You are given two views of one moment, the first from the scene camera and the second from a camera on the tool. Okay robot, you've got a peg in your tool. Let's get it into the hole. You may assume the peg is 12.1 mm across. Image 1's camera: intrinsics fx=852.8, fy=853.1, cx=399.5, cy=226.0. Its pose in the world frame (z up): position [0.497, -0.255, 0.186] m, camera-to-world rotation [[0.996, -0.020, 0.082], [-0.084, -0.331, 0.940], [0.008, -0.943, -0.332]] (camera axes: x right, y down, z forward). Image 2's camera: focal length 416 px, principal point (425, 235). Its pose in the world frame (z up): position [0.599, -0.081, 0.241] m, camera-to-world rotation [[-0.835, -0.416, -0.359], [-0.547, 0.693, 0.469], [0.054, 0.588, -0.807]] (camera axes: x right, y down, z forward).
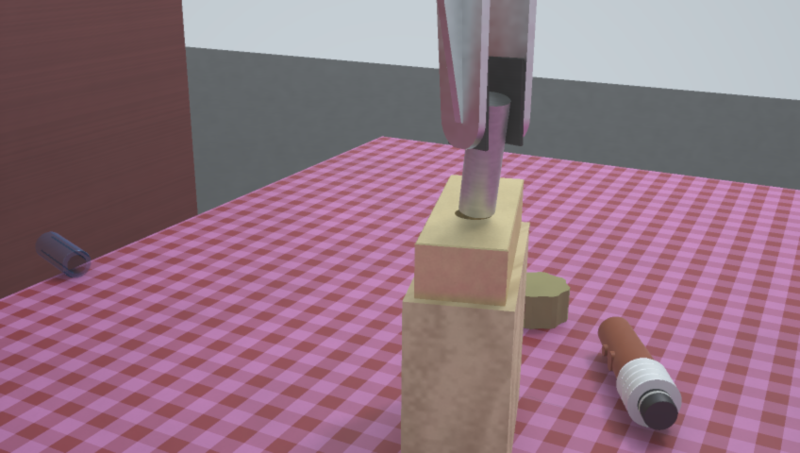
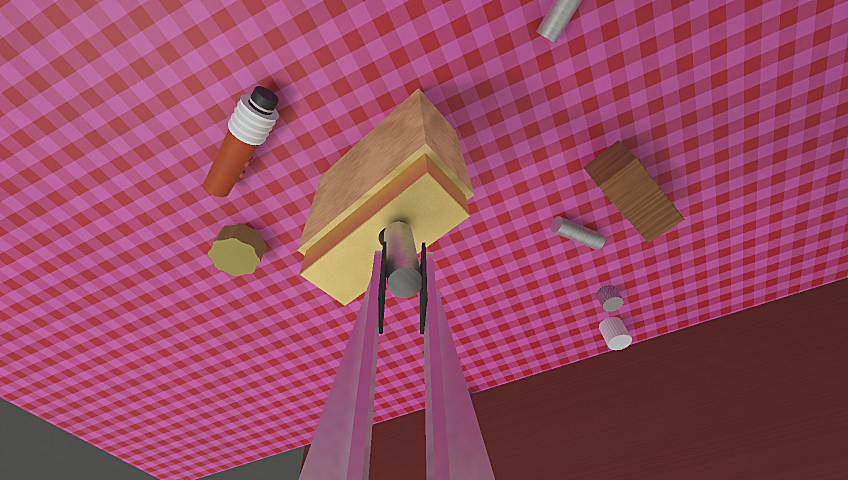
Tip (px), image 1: (476, 209)
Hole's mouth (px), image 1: (473, 213)
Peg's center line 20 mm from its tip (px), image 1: (483, 153)
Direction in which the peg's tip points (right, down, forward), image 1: [-0.07, 0.86, 0.50]
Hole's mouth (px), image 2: (393, 238)
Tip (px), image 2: (398, 234)
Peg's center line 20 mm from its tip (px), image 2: (401, 257)
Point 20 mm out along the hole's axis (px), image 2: (392, 268)
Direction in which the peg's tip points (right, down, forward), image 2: [-0.12, -0.43, 0.90]
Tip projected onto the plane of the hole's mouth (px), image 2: (398, 230)
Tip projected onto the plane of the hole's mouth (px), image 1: (476, 218)
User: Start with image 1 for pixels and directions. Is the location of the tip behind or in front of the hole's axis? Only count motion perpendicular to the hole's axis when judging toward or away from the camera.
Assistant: In front
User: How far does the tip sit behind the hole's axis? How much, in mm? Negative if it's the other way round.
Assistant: -5
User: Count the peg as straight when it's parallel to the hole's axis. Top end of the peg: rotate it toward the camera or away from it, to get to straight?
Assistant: Away
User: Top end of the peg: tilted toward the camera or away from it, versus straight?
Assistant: Toward
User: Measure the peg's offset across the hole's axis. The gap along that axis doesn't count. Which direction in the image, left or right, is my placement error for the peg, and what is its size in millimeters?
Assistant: Right, 1 mm
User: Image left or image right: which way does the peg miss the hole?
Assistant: Image right
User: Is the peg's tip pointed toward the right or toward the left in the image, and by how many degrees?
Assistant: Toward the left, 4°
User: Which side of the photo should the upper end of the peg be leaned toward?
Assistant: The left.
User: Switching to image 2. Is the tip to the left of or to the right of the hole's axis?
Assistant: Right
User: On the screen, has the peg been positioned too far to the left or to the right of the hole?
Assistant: It has been positioned too far to the right.
